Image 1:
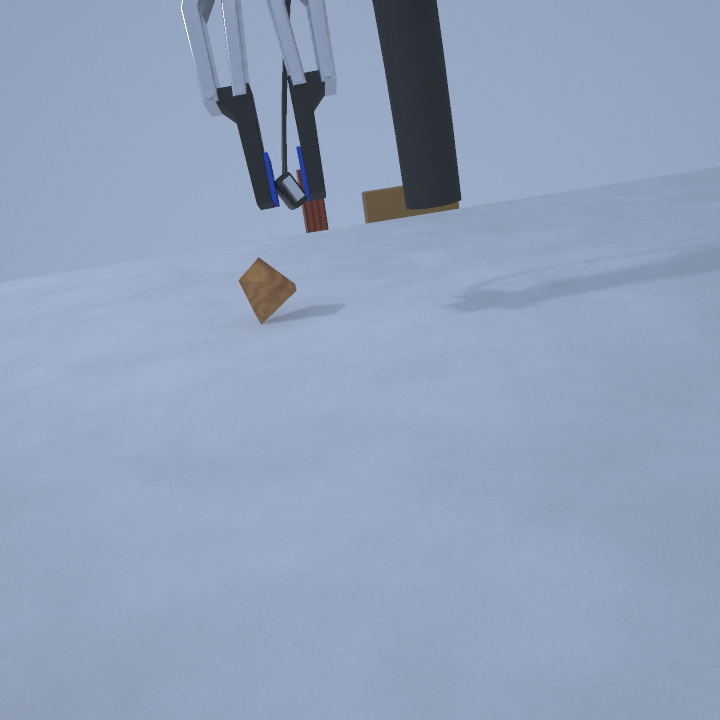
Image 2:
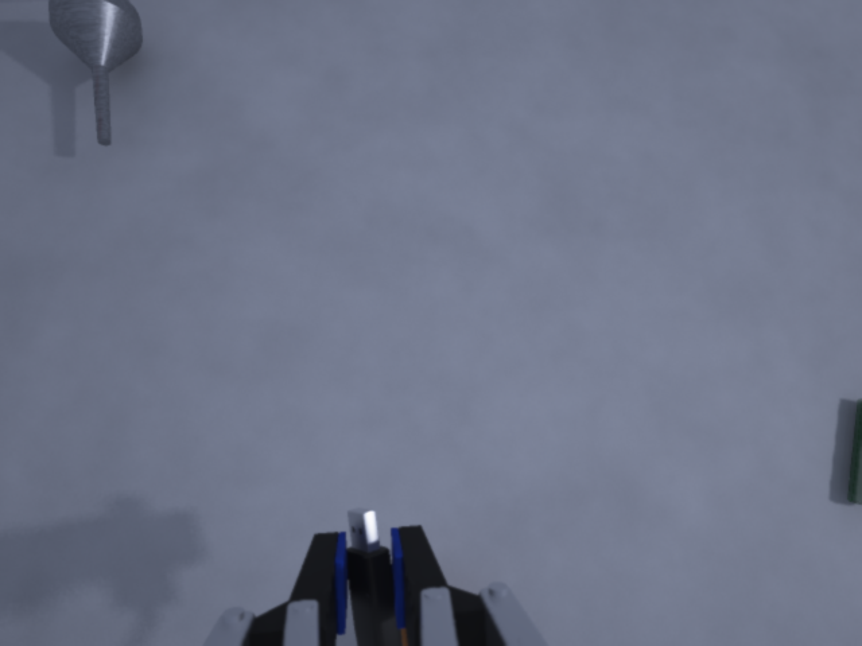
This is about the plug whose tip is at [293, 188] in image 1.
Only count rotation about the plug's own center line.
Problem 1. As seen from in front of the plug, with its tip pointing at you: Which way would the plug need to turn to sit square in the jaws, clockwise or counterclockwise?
Clockwise
